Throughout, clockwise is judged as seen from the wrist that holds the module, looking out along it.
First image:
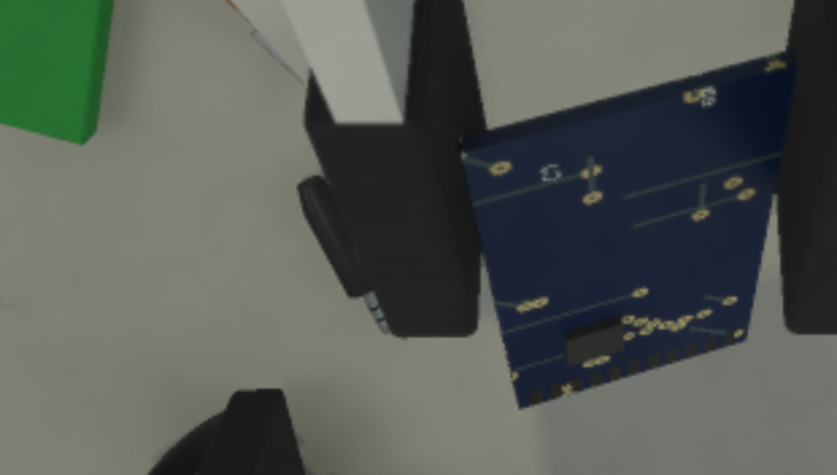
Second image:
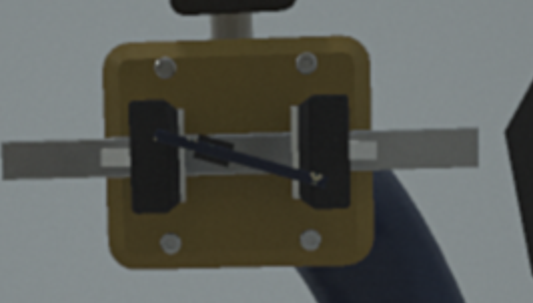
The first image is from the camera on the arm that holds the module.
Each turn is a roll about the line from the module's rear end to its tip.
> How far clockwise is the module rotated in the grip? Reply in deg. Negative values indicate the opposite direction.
-17.4

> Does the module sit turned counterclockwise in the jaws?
Yes

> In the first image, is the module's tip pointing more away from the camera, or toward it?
Away
